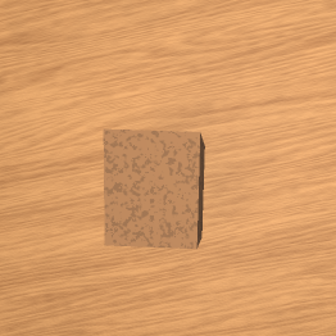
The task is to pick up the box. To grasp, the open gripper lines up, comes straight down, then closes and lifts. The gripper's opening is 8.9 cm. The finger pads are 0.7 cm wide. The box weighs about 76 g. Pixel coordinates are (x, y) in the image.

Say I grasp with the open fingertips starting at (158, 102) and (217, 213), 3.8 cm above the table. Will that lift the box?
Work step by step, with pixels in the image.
Way in: clear.
The fingers overlap it by 2.6 cm from their tips.
They meet a corner or a slope.
That's too steep for friction to hold.
Answer: No.
